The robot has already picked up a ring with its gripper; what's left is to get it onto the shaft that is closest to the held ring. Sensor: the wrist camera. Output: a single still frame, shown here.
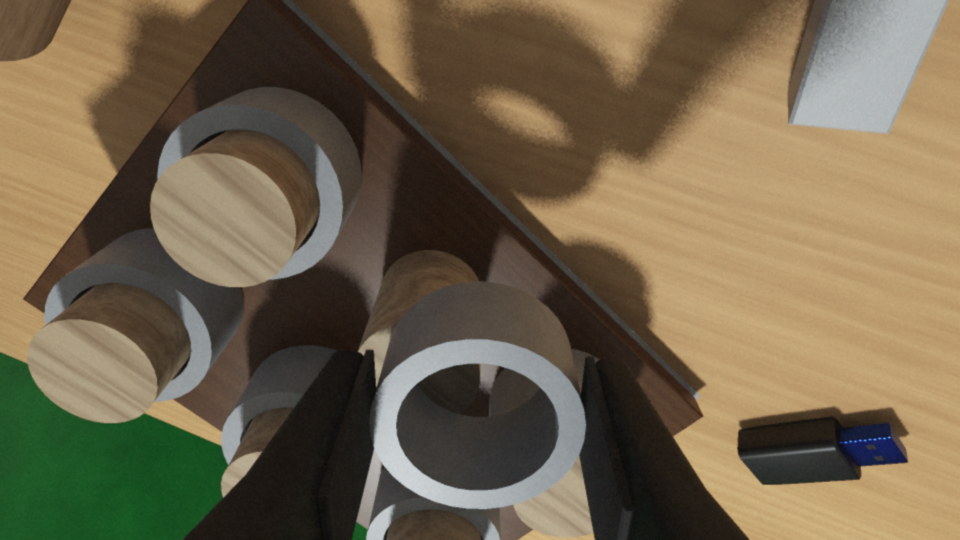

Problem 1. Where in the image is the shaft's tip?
(416, 376)

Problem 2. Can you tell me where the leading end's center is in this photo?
(479, 362)

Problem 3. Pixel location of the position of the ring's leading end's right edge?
(569, 371)

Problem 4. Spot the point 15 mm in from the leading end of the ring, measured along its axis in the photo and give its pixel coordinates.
(477, 411)

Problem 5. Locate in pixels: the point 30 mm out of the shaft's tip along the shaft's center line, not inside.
(396, 490)

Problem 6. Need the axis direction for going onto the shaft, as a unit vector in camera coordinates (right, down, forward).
[0.02, -0.44, 0.90]

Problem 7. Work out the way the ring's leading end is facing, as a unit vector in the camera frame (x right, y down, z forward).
[0.02, -0.44, 0.90]

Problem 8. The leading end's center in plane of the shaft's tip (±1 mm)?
yes

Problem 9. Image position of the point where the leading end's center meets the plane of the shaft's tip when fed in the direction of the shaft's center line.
(479, 361)

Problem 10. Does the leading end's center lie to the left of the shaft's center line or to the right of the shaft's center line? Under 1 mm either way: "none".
right

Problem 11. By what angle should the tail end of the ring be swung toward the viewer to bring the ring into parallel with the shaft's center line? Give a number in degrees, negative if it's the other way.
-0.2

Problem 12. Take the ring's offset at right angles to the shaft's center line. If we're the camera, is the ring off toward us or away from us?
toward us

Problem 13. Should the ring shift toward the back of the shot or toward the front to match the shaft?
Toward the back
